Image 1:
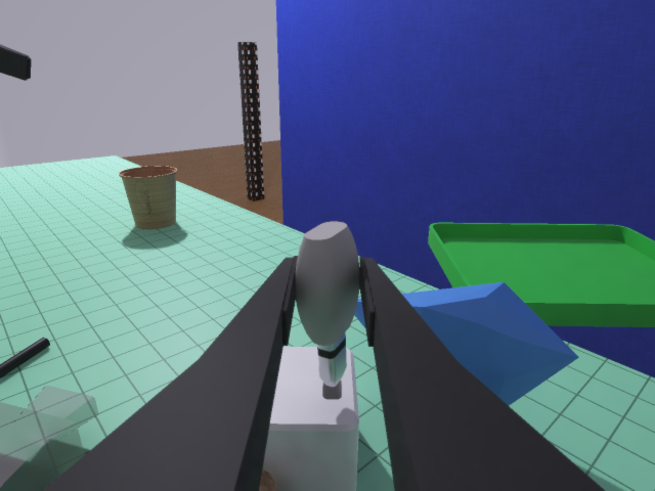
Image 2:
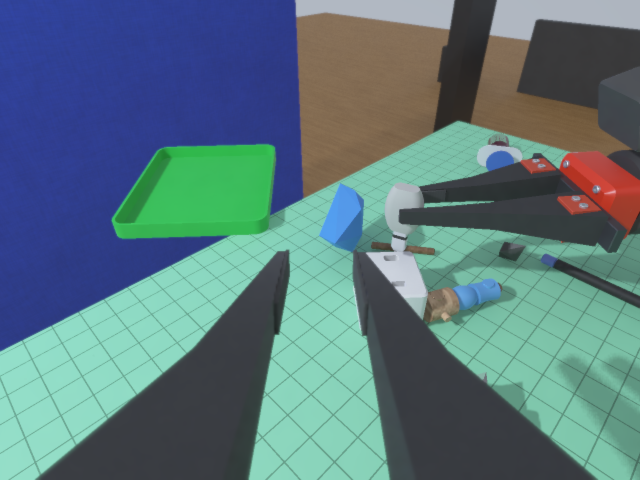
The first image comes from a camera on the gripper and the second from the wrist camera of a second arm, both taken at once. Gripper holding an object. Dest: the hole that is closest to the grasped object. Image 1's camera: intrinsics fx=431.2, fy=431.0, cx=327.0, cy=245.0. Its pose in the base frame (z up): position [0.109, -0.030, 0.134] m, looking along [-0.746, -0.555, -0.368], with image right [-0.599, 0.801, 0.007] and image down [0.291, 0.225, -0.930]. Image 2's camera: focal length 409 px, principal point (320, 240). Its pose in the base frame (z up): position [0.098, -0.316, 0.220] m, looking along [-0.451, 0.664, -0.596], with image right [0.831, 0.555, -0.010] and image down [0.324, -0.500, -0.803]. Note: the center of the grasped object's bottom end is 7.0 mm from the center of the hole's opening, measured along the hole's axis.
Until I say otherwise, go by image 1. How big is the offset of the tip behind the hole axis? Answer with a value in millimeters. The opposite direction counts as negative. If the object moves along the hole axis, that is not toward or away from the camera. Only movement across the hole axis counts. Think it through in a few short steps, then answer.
Image 1: tip at (333, 379), hole at (332, 388)
Image 2: tip at (398, 249), hole at (391, 257)
Let g be the gap along the axis, d the offset away from image 1's camera, and s the offset to the right in image 1
s ≈ 0.4 mm
In image 1 it looks 2.6 mm out along the axis: 0.77 g + 0.64 d = 2.6
In image 2 it looks 4.0 mm across the axis (right is positive): -0.97 d - 0.24 s = 4.0
Solving: g = 6.9 mm, d = -4.2 mm
Answer: -4.2

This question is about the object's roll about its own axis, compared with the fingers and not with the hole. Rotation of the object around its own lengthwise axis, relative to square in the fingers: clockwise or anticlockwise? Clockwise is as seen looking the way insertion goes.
Clockwise

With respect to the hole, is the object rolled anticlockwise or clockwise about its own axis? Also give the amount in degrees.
29° clockwise

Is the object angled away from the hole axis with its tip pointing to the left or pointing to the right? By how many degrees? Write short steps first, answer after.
Tip at (333, 379)
50 mm back along its center line: (326, 235)
If it were straight, that would be at (335, 236)
The difference has a component of 9.4 px to the left
At about 3.53 px/mm, that's 9.4 / 3.53 = 2.7 mm
Its back end leans asin(2.7 / 50) = 3° that way, so its tip points to the right
Answer: 3° right
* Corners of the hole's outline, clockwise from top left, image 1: (323, 378), (341, 378), (342, 399), (322, 399)
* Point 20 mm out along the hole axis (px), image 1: (333, 338)
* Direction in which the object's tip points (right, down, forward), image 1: [0.05, 0.93, 0.36]
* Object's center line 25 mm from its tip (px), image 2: (402, 221)
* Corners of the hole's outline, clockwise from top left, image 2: (383, 255), (397, 254), (399, 260), (384, 261)
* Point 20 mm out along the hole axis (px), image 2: (394, 235)
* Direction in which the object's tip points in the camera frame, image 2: [0.01, 0.77, 0.64]
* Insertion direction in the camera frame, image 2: [0.01, 0.80, 0.60]
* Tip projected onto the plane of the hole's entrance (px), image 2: (397, 257)
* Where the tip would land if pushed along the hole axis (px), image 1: (333, 397)

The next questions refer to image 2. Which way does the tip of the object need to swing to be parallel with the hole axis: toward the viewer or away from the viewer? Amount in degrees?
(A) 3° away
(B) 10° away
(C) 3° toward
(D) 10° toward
C

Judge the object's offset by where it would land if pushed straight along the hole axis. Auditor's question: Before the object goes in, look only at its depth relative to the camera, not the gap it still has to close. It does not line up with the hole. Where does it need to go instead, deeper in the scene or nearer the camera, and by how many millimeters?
Nearer the camera, 1.5 mm

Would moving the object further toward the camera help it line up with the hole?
Yes
